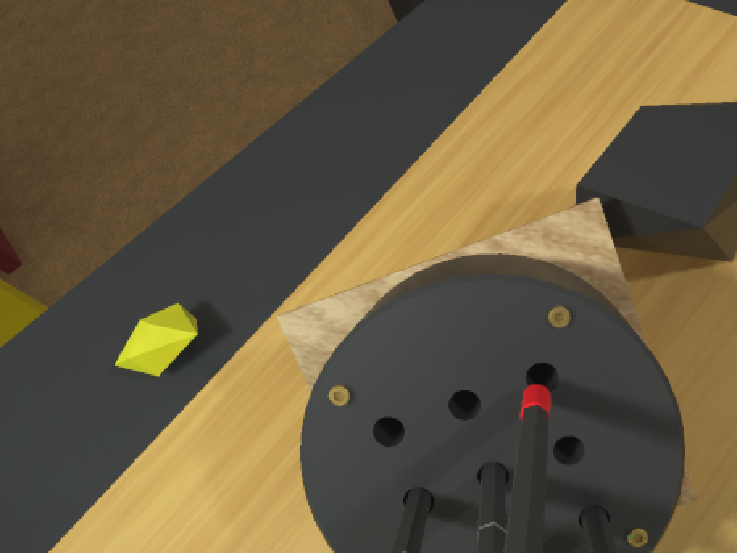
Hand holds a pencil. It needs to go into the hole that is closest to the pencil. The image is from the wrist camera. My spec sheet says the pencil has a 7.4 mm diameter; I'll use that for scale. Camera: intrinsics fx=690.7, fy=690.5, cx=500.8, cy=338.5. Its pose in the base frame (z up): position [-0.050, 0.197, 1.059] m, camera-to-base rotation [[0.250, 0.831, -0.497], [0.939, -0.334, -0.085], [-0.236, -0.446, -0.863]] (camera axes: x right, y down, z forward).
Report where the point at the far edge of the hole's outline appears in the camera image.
(544, 393)
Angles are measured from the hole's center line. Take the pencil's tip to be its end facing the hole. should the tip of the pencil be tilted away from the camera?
yes
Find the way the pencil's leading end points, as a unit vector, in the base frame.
[-0.72, 0.11, -0.69]
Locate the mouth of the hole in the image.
(542, 378)
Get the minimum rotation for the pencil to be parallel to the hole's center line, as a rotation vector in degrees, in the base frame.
[-5, -3, 4]
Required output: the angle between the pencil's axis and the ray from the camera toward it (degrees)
24°
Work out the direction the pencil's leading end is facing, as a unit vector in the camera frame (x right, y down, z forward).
[0.08, -0.33, 0.94]
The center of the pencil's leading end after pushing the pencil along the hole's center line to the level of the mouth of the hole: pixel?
(535, 388)
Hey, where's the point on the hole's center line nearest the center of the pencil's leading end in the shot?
(543, 385)
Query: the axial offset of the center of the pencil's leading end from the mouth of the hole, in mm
6 mm
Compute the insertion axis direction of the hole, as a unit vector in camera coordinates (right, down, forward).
[0.00, -0.25, 0.97]
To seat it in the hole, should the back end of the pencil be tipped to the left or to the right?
right
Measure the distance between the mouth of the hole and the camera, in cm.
19.0 cm
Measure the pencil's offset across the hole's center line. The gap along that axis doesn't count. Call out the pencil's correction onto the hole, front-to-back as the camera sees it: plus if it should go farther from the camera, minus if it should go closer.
-3 mm
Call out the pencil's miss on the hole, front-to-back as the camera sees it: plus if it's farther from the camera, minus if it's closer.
+3 mm
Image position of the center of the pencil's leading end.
(536, 395)
